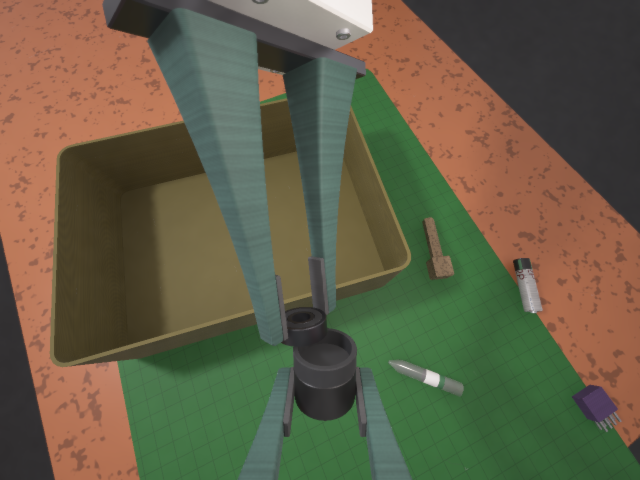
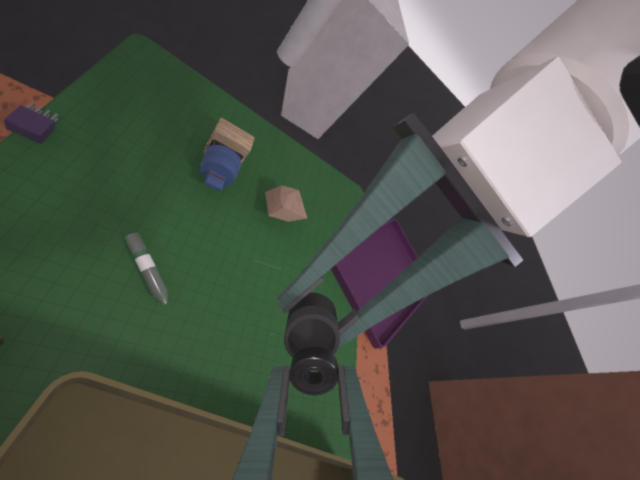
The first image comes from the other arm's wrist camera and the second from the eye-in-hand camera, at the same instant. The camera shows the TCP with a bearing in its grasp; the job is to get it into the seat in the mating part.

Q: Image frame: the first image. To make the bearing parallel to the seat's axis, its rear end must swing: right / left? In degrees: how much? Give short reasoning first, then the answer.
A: Leading end at (302, 332)
10 mm back along its center line: (300, 310)
If it were straight, that would be at (301, 311)
The difference has a component of 1.3 px left
At about 2.43 px/mm, that's 1.3 / 2.43 = 0.5 mm
Its rear end leans asin(0.5 / 10) = 3° that way, so its leading end points right
So: 3 deg right
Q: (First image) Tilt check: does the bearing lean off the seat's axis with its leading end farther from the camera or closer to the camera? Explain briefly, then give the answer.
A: Leading end at (302, 332)
10 mm back along its center line: (300, 310)
If it were straight, that would be at (301, 311)
The difference has a component of 1.6 px farther from the camera
At about 1.31 px/mm, that's 1.6 / 1.31 = 1.2 mm
Its rear end leans asin(1.2 / 10) = 7° that way, so its leading end points closer to the camera
So: Closer
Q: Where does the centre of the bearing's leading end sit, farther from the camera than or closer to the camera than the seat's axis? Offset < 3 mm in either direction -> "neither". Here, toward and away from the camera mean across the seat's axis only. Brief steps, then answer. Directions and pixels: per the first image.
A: The first image: leading end at (302, 332), seat at (324, 346)
The second image: leading end at (314, 365), seat at (312, 340)
Let g be the gap along the axis, d the offset away from the first image's camera, and s the offset to the right in the first image
s ≈ -9.2 mm
In the first image it looks 5.5 mm out along the axis: 0.79 g + 0.62 d + 0.03 s = 5.5
In the second image it looks 1.4 mm across the axis (right is positive): -0.7 d - 0.71 s = 1.4
Solving: g = 1.6 mm, d = 7.3 mm
So: Farther
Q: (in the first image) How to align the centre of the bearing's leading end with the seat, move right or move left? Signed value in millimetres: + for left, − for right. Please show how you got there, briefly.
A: Leading end at (302, 332), seat at (324, 346)
Gap along the axis ≈ 1.5 mm
Pushed straight in, it lands at (302, 335)
Its miss has a component of 22.4 px left
Scale that way ≈ 2.44 px/mm
Offset = 22.4 / 2.44 = 9.2 mm
So: -9.2
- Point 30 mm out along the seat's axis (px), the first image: (324, 277)
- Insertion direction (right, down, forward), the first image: [0.00, 0.96, 0.29]
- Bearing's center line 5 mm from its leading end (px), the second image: (313, 374)
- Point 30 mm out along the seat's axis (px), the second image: (310, 390)
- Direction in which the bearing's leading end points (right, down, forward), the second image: [0.02, -0.34, 0.94]
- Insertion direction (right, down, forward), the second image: [-0.03, -0.22, 0.97]
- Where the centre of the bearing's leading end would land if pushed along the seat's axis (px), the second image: (314, 363)
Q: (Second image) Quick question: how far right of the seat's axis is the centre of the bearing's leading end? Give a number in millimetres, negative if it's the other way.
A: 1.3
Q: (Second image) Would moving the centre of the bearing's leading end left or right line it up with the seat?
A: Left
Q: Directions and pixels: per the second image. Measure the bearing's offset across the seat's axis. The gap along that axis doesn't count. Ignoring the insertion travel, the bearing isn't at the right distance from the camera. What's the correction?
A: Bring it closer to the camera.
